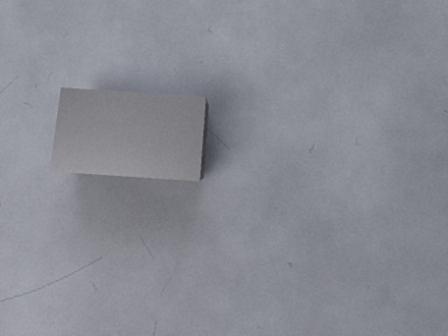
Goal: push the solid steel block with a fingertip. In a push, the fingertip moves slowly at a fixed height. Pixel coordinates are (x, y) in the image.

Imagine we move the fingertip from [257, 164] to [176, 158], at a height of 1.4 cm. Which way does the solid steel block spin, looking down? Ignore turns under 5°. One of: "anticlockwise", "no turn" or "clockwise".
clockwise
